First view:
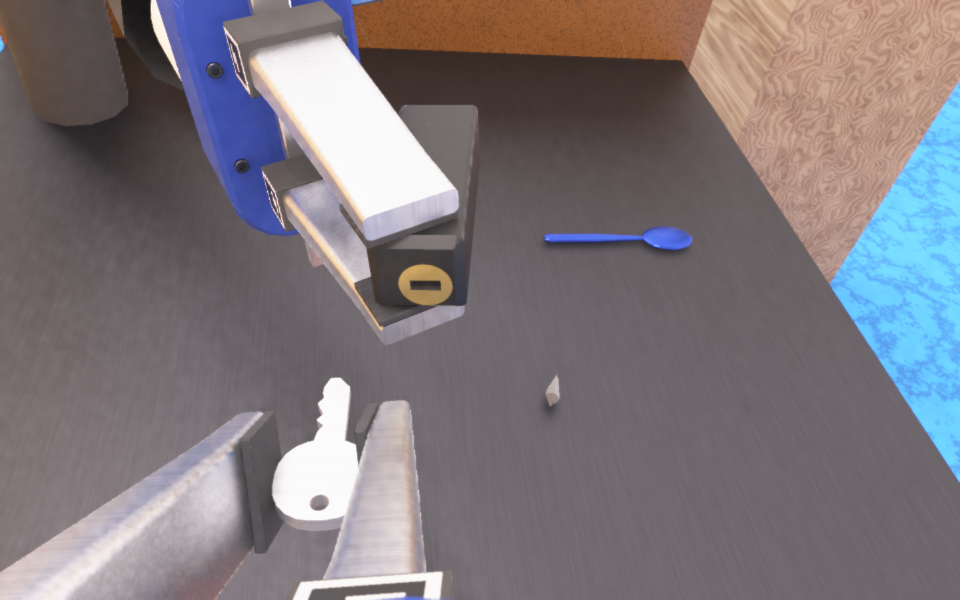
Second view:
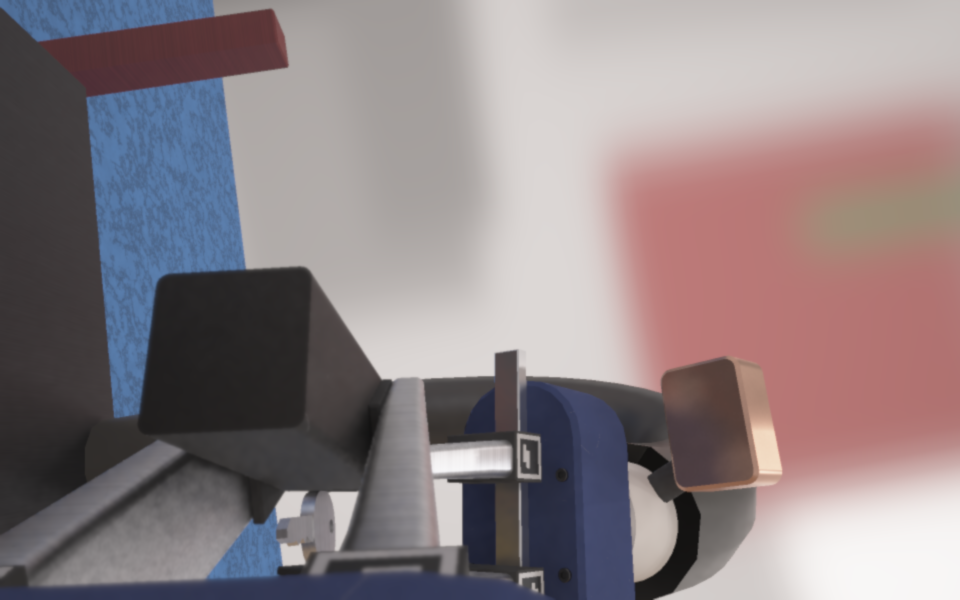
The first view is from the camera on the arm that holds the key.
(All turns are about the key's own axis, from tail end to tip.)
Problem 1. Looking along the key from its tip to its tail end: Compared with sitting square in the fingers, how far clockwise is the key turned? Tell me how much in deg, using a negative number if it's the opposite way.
-6.1
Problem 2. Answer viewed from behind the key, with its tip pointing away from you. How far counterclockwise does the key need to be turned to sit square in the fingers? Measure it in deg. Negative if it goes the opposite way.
+6.1
